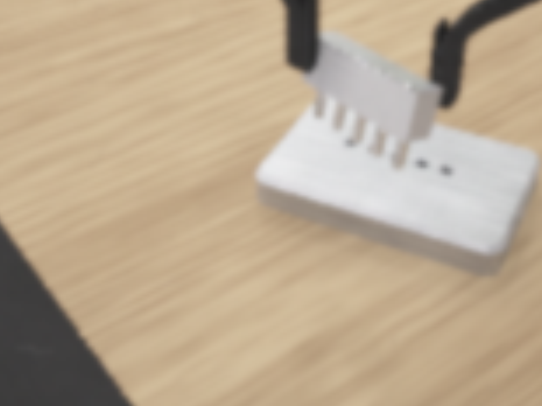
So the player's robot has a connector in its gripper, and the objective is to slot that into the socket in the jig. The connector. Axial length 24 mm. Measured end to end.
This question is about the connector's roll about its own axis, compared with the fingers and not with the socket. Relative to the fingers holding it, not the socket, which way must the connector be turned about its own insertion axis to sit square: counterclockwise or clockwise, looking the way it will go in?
Counterclockwise

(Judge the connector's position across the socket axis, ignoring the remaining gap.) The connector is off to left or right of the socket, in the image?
Left

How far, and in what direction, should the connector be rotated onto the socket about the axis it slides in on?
25.9 degrees counterclockwise

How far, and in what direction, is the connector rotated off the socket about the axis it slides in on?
25.9 degrees clockwise

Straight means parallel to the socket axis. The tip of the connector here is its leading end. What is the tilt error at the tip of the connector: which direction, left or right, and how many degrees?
Left, 8.3°

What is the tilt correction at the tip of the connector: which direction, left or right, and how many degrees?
Right, 8.3°

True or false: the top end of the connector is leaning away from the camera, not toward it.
True

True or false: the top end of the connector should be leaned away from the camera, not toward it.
False

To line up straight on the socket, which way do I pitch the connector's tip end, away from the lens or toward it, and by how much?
Away from the lens, 13.6°

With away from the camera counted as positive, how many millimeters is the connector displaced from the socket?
-30.4 mm
